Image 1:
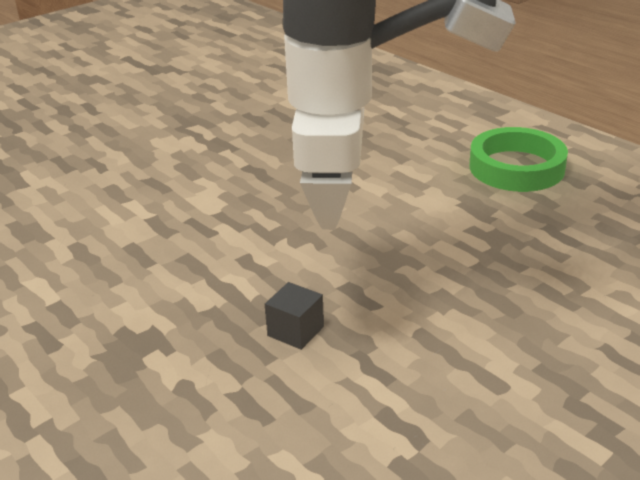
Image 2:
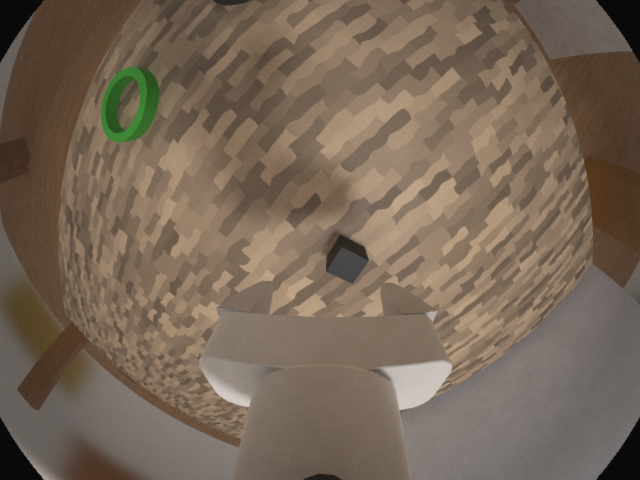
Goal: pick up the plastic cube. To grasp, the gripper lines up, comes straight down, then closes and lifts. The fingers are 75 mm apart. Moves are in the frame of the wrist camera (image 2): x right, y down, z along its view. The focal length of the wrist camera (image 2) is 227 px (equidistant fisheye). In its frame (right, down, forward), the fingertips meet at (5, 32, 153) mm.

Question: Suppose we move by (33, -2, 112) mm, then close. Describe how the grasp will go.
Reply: It's held firmly, and lifts cleanly.

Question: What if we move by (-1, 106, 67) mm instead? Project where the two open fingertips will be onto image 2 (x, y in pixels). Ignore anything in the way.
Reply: (288, 366) and (357, 367)

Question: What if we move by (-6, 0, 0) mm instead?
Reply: (264, 285) and (372, 287)
